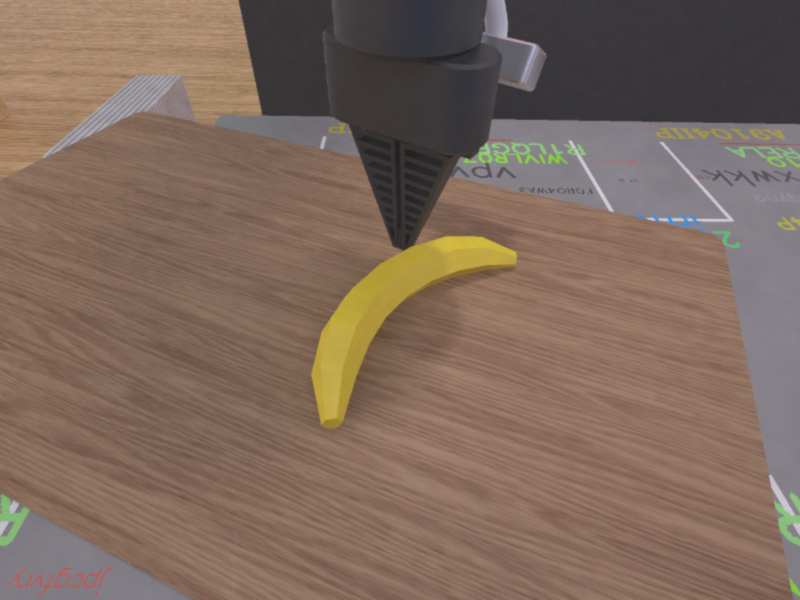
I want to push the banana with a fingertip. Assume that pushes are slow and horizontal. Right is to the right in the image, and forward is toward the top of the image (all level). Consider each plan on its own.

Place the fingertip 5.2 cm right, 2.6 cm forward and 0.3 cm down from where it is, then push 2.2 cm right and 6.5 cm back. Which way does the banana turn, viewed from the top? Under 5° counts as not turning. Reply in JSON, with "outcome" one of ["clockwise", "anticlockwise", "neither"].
{"outcome": "clockwise"}

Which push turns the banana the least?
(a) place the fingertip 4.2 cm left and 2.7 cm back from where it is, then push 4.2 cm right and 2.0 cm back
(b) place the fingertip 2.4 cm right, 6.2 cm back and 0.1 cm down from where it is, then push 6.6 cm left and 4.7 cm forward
(a)

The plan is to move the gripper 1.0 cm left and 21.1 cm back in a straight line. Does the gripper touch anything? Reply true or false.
true

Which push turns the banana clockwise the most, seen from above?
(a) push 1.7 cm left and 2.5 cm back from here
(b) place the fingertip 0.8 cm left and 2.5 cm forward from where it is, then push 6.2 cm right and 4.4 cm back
(b)

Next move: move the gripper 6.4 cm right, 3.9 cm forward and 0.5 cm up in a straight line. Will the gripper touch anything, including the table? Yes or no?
No
